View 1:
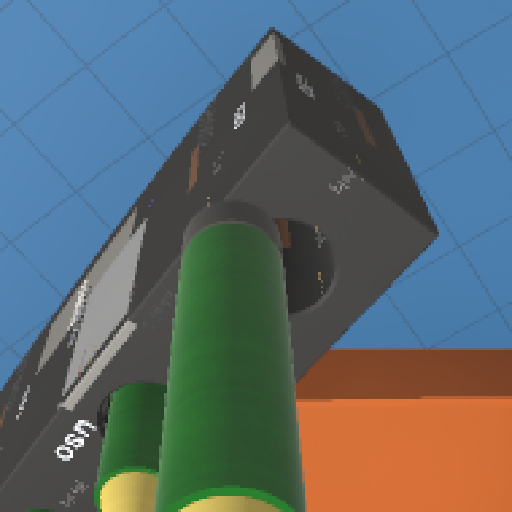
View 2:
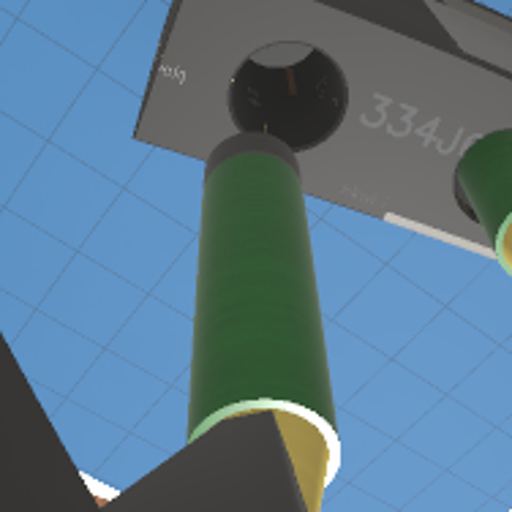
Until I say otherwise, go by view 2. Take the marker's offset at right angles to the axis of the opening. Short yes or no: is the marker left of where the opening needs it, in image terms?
Yes
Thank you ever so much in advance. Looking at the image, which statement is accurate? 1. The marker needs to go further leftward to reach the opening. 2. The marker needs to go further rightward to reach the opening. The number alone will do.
2
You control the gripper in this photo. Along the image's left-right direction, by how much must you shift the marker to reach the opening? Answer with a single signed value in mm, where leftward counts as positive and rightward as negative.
-7 mm
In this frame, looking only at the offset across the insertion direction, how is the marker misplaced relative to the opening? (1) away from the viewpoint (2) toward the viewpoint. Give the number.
1
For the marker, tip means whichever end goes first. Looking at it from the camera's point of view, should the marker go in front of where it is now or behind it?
front
